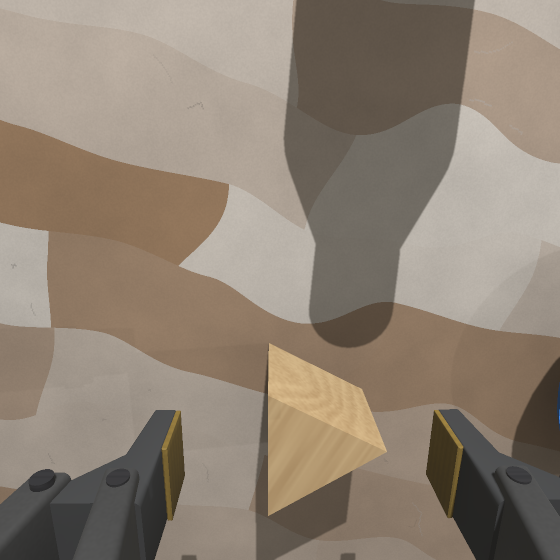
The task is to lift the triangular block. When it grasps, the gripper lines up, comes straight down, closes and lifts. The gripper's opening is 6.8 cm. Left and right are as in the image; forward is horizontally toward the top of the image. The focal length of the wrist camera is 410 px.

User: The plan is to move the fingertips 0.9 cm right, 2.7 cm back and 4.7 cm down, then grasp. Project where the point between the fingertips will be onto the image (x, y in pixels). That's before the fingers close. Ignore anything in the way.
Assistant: (319, 424)

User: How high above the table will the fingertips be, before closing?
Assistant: 2.9 cm

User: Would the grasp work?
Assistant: Yes.
